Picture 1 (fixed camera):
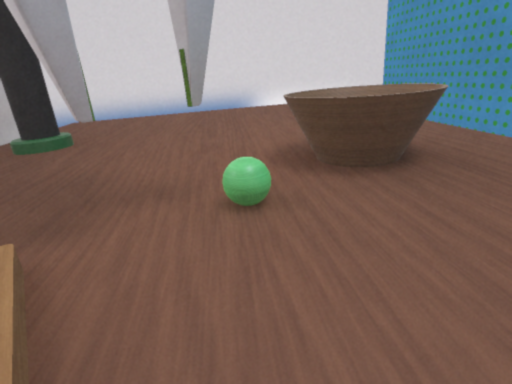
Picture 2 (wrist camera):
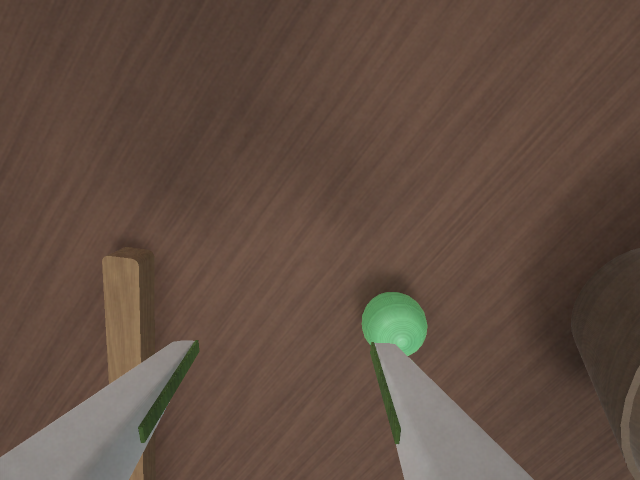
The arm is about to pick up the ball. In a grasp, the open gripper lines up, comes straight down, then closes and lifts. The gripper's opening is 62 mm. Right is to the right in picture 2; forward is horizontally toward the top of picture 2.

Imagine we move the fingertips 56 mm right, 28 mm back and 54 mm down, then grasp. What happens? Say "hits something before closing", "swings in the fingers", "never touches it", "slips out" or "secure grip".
secure grip

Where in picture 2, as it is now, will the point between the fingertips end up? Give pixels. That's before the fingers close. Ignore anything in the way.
[395, 330]

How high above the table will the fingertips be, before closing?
20 mm

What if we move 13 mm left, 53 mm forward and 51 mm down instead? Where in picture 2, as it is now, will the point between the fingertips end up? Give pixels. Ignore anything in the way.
[264, 185]

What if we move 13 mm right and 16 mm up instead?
[322, 376]
